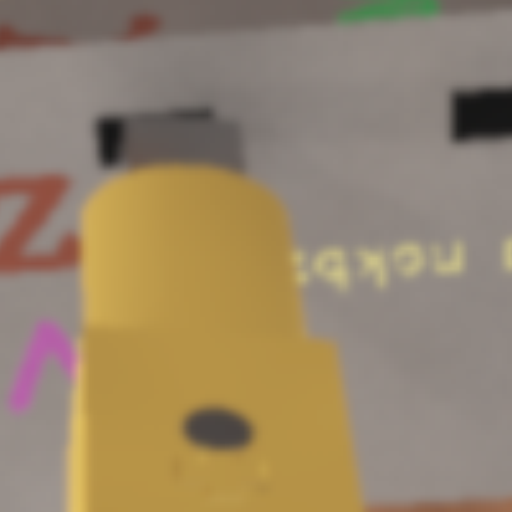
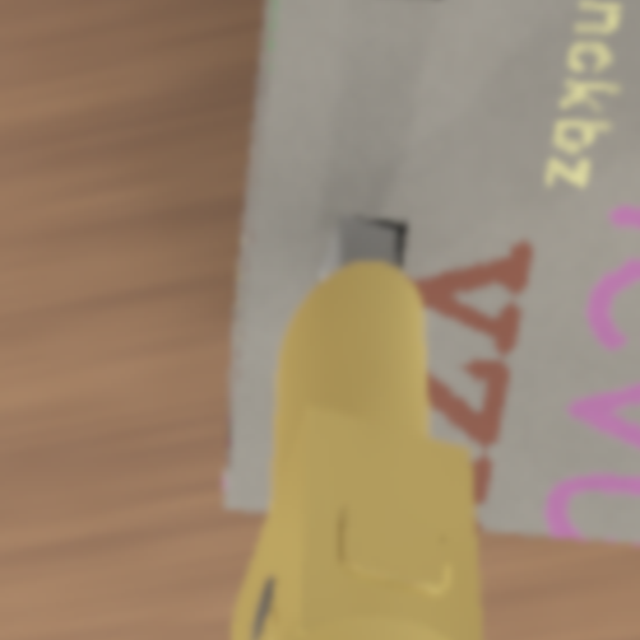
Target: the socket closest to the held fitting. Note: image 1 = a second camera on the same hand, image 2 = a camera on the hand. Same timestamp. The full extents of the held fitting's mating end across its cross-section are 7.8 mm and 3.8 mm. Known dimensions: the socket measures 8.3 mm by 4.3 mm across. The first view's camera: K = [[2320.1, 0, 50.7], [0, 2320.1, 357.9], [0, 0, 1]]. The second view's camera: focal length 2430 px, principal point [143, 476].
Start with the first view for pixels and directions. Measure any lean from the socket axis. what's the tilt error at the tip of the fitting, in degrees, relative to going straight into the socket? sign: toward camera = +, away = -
-1.6°
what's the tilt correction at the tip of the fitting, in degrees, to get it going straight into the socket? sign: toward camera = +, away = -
+1.6°
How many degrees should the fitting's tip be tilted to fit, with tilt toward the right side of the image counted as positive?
3.0°
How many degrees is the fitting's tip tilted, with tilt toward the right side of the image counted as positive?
-3.0°
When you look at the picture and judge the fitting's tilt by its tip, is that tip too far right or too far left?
The tip is too far left.
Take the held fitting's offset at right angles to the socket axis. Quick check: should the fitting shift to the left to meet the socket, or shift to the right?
It should shift to the left.
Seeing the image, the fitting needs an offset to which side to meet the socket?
The left
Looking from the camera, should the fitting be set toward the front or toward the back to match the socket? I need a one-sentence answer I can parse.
It should be set toward the back.
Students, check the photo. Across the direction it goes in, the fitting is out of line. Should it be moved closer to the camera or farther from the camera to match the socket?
Farther
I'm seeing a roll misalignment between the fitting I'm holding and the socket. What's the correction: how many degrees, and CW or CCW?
10.9° CCW
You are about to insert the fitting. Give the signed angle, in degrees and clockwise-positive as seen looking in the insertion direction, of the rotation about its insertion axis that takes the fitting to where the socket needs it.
-10.9°
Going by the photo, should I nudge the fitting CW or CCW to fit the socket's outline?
Nudge it 10.9° CCW.
